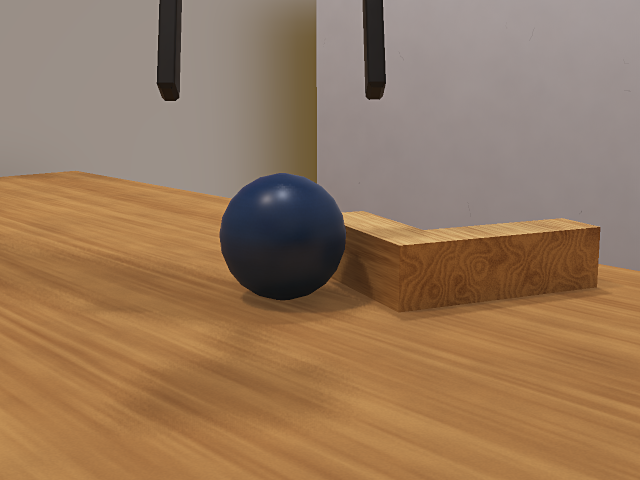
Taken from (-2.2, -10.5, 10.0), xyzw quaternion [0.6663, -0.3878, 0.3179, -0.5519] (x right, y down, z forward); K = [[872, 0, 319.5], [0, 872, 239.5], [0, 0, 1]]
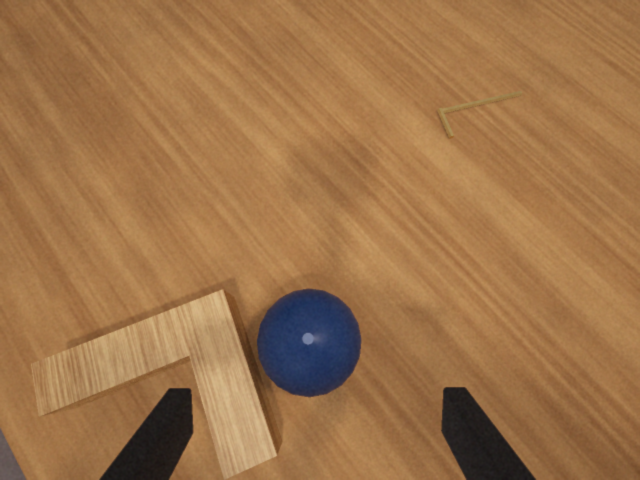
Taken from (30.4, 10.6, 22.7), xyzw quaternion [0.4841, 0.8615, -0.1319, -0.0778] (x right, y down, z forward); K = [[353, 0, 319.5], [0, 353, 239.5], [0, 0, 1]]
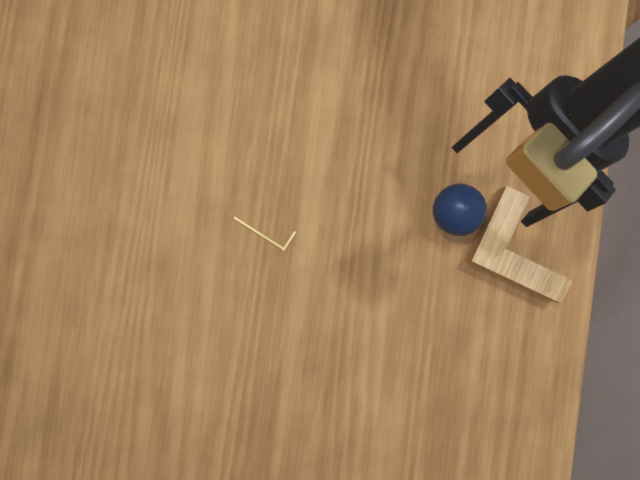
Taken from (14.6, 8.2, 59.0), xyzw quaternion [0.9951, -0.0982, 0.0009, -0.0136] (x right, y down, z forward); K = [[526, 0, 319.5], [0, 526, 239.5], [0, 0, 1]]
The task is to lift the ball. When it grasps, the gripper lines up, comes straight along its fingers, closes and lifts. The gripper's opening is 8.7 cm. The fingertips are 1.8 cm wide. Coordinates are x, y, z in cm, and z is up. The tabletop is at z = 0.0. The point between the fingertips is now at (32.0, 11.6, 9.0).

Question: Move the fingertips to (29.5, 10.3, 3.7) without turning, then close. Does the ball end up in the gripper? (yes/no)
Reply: yes

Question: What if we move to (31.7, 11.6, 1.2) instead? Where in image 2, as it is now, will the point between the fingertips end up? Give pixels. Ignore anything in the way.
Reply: (320, 381)

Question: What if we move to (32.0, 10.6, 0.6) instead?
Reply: (302, 376)

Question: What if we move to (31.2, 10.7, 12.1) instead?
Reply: (306, 378)

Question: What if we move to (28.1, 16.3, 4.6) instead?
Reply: (443, 372)

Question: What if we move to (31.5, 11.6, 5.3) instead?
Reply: (322, 386)

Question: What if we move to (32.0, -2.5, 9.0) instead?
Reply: (26, 214)

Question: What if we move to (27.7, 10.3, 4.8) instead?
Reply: (340, 299)
